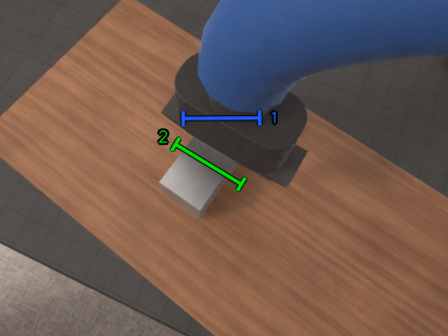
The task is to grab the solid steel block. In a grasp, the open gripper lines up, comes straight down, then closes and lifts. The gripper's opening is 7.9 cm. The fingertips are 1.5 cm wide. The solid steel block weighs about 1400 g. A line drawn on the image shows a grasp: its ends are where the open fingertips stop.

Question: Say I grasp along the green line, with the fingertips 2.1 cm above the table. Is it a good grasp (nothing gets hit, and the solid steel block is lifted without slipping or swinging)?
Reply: Yes.
